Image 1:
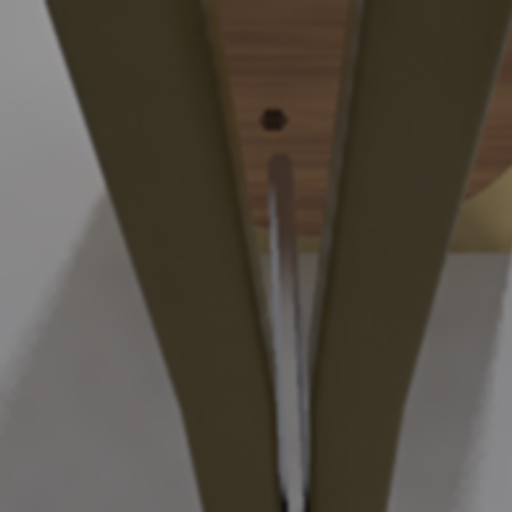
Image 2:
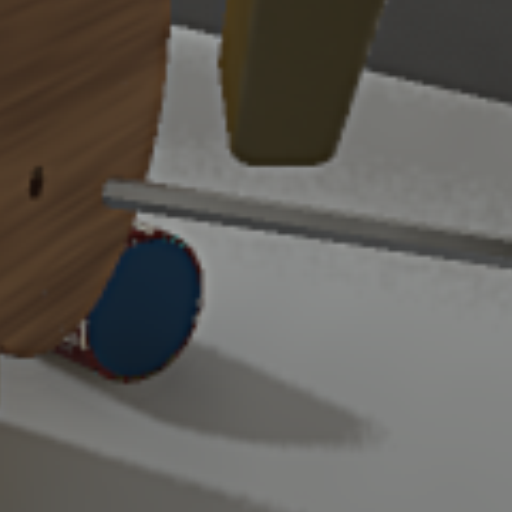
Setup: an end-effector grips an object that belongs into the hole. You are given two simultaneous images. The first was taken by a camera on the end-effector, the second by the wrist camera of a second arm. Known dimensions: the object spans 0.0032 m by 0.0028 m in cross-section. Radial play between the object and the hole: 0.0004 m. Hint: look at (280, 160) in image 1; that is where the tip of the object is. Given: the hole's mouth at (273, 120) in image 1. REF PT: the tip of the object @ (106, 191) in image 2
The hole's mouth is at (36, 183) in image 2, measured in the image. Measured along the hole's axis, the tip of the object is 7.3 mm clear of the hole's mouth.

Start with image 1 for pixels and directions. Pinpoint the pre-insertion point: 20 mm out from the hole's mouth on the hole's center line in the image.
(274, 234)

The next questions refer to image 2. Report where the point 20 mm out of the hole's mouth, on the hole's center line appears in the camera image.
(223, 212)

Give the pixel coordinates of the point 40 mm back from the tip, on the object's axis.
(508, 252)

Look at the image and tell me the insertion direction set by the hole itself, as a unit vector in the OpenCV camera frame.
[-0.89, -0.18, 0.42]

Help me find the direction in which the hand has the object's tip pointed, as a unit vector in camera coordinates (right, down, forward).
[-0.90, -0.18, 0.40]

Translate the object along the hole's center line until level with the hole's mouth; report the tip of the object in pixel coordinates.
(39, 181)

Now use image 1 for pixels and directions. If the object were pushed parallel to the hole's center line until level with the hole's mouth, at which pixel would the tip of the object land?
(279, 120)

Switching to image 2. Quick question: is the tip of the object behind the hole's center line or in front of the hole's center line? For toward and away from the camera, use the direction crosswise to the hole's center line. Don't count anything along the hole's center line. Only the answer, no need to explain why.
Behind

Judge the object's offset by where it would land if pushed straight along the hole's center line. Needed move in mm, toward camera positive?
1 mm

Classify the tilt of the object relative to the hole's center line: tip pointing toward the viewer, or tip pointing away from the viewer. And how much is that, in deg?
Toward, 1 degree

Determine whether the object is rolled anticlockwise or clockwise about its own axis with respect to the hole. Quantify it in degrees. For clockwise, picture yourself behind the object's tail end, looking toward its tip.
Can't tell exactly from this view: somewhere between 7 degrees clockwise and 23 degrees anticlockwise. A closer look or another angle would help.

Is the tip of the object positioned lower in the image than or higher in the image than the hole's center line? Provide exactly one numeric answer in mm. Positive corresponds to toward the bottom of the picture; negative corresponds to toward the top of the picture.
0

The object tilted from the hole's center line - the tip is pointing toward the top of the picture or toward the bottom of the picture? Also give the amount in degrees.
0 degrees
